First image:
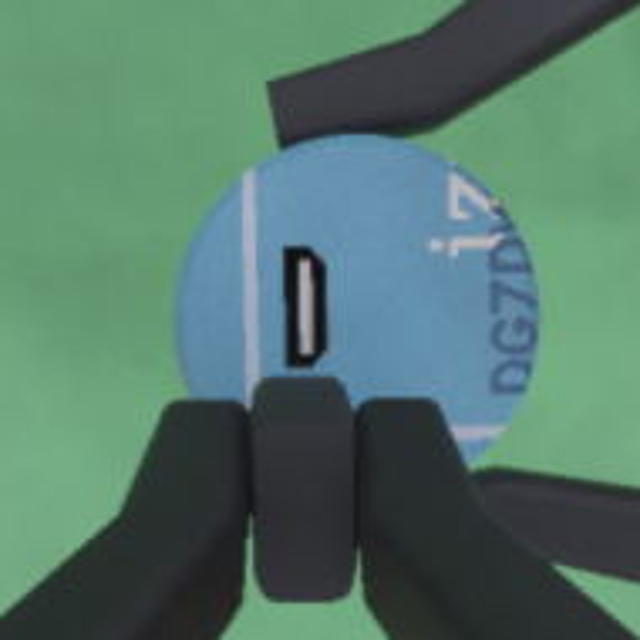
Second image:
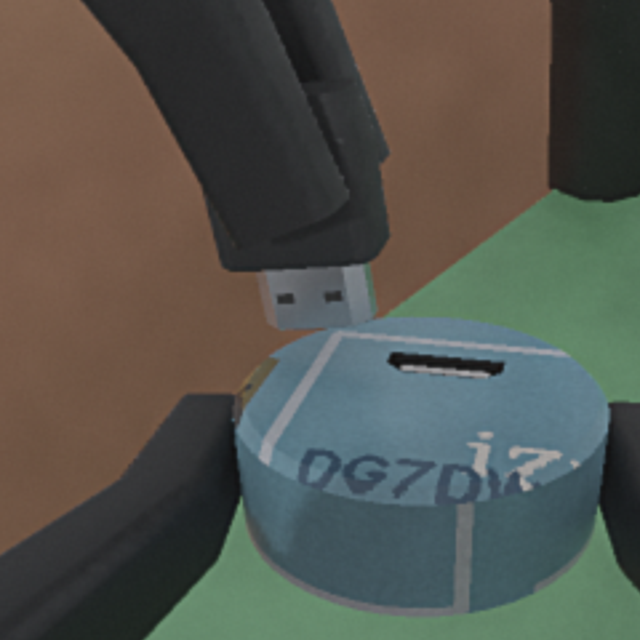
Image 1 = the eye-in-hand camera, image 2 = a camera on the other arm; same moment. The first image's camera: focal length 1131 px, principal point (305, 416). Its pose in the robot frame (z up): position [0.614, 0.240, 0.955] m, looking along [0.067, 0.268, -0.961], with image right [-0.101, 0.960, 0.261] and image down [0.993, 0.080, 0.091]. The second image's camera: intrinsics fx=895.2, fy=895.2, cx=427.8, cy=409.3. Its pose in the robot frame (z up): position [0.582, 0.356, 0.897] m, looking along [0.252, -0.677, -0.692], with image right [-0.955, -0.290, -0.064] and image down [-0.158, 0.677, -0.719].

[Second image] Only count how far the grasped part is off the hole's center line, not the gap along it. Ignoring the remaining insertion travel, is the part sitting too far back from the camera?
Yes.
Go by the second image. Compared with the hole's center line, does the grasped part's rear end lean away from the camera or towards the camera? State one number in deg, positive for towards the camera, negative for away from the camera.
-1
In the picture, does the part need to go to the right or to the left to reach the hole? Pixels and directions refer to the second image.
It needs to go to the right.
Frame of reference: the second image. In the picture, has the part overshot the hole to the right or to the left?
It has overshot to the left.
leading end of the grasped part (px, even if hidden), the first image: (299, 445)
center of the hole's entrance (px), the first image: (305, 307)
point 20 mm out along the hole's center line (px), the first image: (306, 301)
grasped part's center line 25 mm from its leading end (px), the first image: (303, 504)
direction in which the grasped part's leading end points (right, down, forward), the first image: [-0.02, -0.20, 0.98]
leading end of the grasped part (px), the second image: (320, 322)
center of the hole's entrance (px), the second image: (444, 365)
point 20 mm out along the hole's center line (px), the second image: (448, 209)
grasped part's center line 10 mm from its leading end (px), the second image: (305, 247)
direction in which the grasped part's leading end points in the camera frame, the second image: [0.13, 0.87, 0.48]
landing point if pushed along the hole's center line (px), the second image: (322, 350)
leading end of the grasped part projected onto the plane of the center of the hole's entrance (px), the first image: (299, 442)
